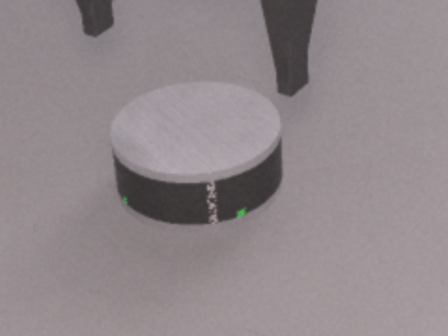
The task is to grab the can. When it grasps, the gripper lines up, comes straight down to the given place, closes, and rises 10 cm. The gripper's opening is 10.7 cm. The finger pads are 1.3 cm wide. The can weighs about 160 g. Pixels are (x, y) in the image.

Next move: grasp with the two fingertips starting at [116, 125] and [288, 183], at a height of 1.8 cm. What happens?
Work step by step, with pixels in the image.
Way in: clear.
The fingers overlap it by 1.7 cm from their tips.
Width at the pads: 8.4 cm
Once gripped, the pads press on it head-on.
Weight: about 160 g
Center of mass: [197, 154], 0.1 cm horizontally from the middle of where it's gripped
The pads can hold that.
Answer: It's held firmly, and lifts cleanly.
